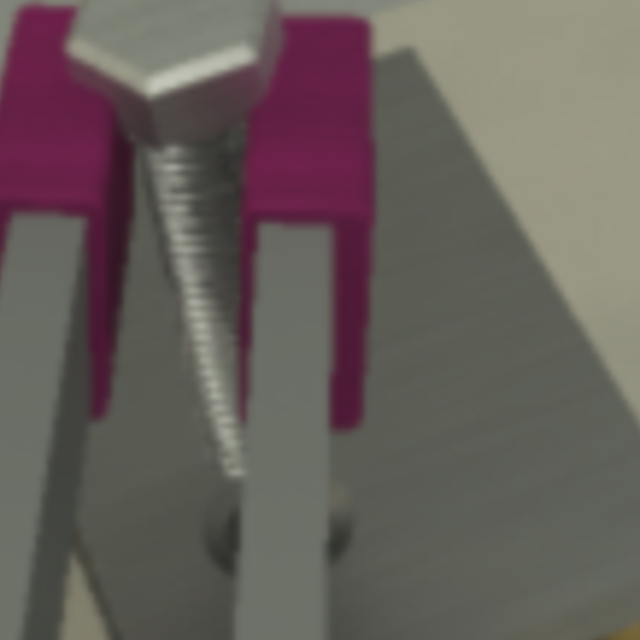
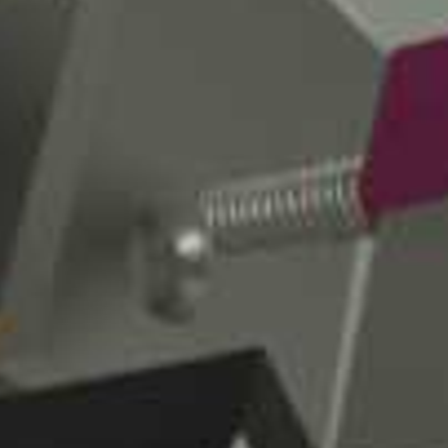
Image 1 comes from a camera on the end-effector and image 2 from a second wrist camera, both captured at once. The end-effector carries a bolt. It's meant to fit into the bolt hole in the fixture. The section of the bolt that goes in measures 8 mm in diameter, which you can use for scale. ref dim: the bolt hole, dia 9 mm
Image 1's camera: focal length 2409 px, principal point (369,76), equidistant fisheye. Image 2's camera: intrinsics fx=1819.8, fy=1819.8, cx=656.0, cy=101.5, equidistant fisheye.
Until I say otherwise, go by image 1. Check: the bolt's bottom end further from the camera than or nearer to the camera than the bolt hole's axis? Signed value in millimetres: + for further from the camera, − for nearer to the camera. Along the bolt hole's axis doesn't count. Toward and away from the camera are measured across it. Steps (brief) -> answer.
Image 1: tip at (254,446), bolt hole at (277,522)
Image 2: tip at (221,224), bolt hole at (168,263)
Let g be the gap along the axis, d the offset away from image 1's camera, and s the offset to the right in image 1
s ≈ -0.6 mm
In image 1 it looks 6.2 mm out along the axis: 0.56 g + 0.83 d = 6.2
In image 2 it looks 5.9 mm out along the axis: 0.78 g + 0.44 d + 0.44 s = 5.9
Solving: g = 6.0 mm, d = 3.5 mm
Answer: +3.5
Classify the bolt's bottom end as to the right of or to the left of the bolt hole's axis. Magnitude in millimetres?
left, 0.6 mm
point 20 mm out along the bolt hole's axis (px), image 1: (248,372)
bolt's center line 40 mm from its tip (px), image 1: (186,97)
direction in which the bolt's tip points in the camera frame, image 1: [0.08, 0.69, 0.72]
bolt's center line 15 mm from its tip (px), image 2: (345,200)
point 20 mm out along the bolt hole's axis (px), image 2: (330,234)
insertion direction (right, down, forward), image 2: [-0.90, 0.18, 0.39]
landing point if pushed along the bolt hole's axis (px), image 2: (175,233)
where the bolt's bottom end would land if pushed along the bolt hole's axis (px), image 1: (263,488)
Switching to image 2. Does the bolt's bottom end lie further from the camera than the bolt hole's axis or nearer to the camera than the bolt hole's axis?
further
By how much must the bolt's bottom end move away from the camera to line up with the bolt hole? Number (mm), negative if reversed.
-2.1
